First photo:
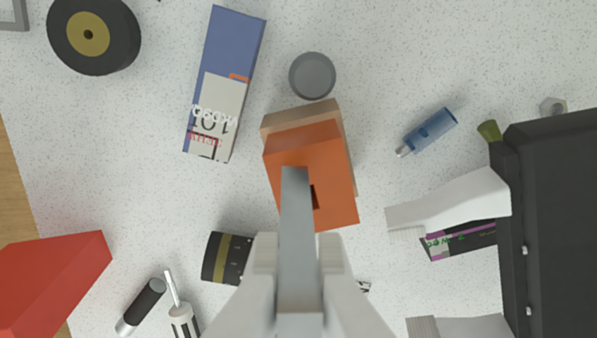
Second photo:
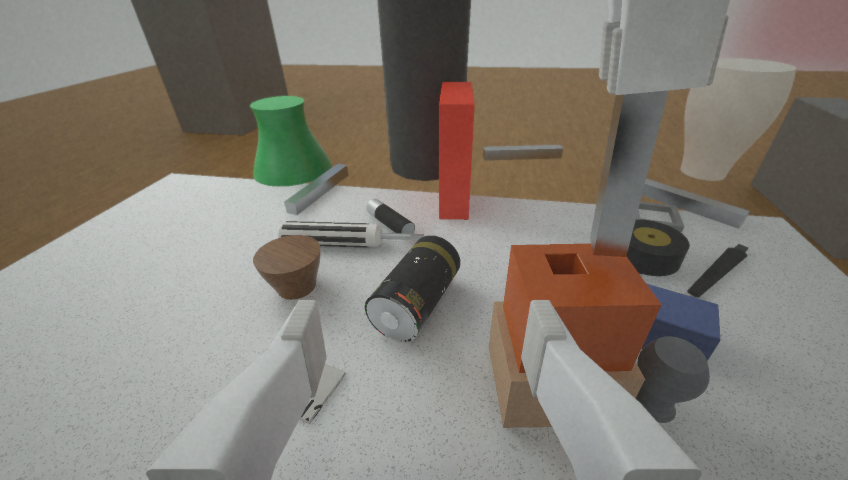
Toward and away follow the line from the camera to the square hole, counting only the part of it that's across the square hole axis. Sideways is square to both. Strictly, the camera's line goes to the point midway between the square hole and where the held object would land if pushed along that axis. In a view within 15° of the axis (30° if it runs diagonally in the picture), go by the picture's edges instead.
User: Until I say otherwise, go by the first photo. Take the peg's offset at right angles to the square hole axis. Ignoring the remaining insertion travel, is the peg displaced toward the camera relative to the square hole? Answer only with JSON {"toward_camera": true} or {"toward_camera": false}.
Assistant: {"toward_camera": true}
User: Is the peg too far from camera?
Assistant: No
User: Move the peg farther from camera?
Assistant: Yes
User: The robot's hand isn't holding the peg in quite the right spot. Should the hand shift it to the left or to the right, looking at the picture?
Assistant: It should shift it to the right.
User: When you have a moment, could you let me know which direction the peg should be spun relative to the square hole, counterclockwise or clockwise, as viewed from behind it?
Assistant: Counterclockwise
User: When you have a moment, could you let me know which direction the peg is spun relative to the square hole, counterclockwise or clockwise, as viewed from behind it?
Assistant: Clockwise
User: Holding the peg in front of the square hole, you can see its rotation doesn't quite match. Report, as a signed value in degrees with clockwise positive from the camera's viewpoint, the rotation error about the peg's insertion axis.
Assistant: +14 degrees
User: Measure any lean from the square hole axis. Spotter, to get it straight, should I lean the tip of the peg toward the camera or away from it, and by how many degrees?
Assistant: Away from the camera, 4°
